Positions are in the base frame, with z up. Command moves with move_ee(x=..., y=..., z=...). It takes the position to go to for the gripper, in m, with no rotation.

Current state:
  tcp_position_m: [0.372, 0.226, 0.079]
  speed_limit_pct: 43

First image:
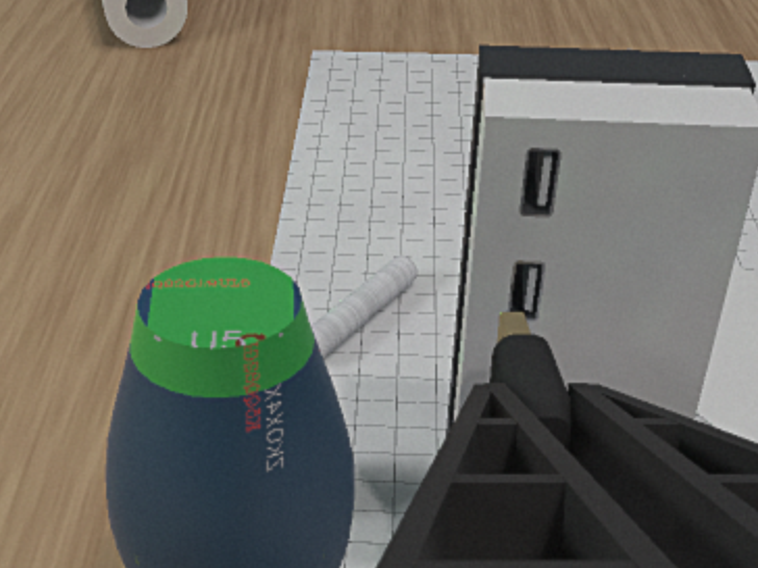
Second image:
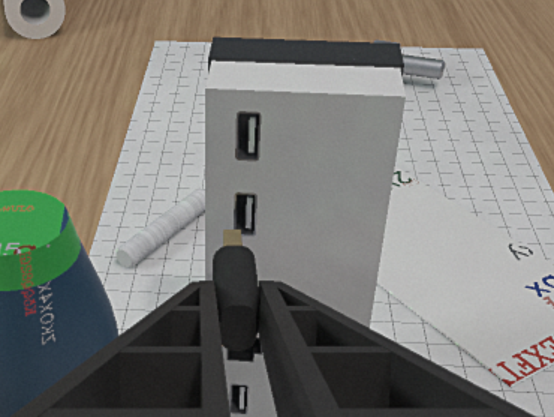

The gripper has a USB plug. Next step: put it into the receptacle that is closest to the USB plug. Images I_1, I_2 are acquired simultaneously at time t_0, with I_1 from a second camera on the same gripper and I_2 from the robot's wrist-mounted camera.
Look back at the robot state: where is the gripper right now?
[0.372, 0.226, 0.079]
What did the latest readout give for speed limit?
43%
